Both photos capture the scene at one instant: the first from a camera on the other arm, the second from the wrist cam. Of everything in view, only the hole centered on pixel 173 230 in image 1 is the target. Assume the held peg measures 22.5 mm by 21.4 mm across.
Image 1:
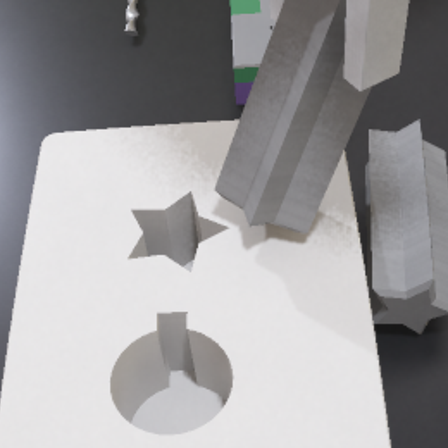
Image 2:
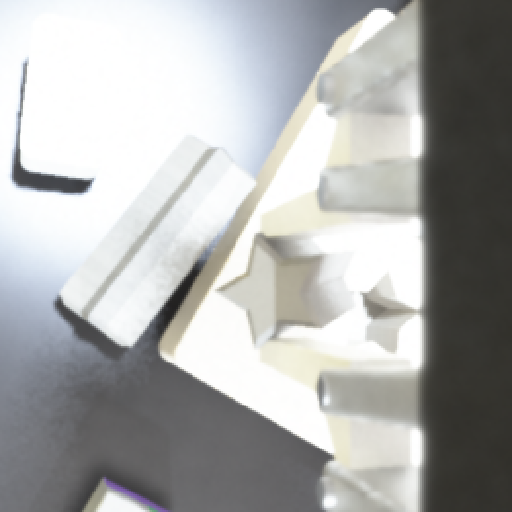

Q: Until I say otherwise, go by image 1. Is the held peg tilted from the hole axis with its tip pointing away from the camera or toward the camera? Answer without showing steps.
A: toward

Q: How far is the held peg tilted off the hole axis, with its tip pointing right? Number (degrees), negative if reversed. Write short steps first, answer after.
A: Tip at x=263, y=209
30 mm back along its center line: x=311, y=90
If it were straight, that would be at x=258, y=107
The difference has a component of 58.5 px right
At about 4.96 px/mm, that's 58.5 / 4.96 = 11.8 mm
Its tail end leans asin(11.8 / 30) = 23° that way, so its tip points left
Answer: -23

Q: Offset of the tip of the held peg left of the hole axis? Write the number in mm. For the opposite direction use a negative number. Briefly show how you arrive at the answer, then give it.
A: Tip at x=263, y=209, hole at x=173, y=230
Gap along the axis ≈ 4.7 mm
Pushed straight in, it lands at x=263, y=223
Its miss has a component of 90.3 px right
Scale that way ≈ 4.43 px/mm
Offset = 90.3 / 4.43 = 20.4 mm
Answer: -20.4

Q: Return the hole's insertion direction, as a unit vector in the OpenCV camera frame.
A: [0.06, 0.63, 0.77]

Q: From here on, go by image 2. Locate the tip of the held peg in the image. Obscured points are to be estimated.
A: x=319, y=277

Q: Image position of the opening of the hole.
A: x=378, y=315

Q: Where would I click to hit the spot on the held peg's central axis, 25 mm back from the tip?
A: x=300, y=283

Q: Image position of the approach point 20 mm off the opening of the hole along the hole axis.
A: x=411, y=318

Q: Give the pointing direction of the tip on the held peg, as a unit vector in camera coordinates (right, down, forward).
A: [0.19, -0.06, 0.98]

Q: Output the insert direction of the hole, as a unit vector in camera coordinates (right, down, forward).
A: [-0.29, 0.00, 0.96]

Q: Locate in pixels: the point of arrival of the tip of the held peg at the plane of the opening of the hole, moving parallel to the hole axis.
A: x=313, y=277
